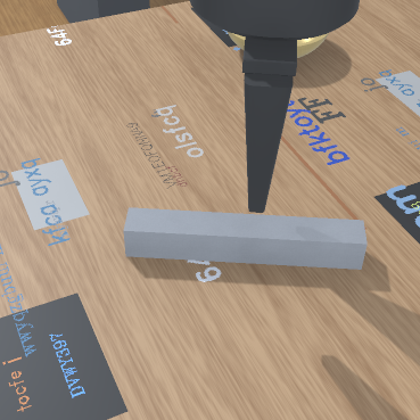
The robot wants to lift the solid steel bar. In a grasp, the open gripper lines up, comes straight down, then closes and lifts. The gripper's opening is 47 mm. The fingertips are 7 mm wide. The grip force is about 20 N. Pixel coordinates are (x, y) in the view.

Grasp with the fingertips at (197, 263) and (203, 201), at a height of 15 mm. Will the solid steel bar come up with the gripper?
Yes.
